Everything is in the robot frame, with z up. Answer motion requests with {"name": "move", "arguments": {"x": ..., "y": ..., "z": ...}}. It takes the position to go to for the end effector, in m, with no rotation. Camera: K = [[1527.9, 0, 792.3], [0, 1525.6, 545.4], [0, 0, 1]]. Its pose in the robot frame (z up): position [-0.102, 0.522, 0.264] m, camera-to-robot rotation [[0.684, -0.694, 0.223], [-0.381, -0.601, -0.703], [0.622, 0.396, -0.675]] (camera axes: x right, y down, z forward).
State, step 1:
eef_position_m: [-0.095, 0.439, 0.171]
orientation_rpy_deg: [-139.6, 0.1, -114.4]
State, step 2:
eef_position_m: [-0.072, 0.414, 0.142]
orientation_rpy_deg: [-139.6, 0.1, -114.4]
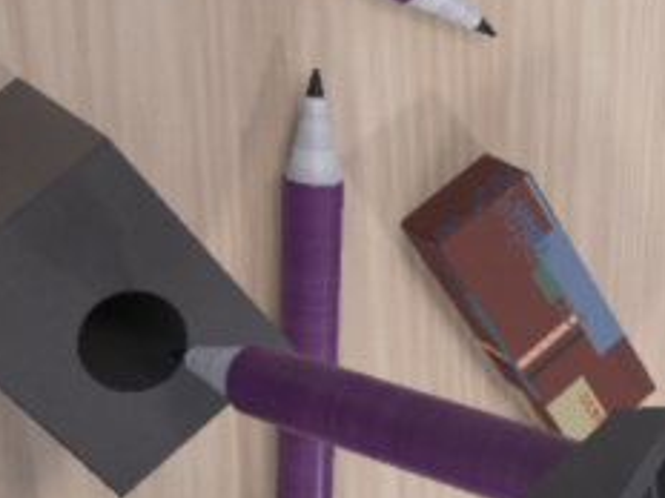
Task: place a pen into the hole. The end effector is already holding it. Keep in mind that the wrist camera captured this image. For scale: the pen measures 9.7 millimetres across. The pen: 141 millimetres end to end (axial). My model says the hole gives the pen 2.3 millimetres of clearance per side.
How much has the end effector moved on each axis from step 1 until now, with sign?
[0.023, -0.025, -0.029]
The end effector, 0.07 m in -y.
{"name": "move", "arguments": {"x": -0.072, "y": 0.344, "z": 0.142}}
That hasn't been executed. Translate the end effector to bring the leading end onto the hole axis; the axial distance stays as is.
{"name": "move", "arguments": {"x": -0.075, "y": 0.418, "z": 0.142}}
